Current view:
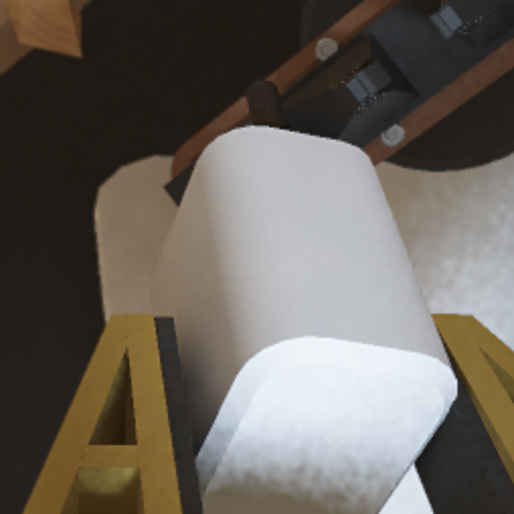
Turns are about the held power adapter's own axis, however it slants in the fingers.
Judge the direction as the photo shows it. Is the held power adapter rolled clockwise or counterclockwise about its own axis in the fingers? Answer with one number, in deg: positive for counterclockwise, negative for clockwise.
-14
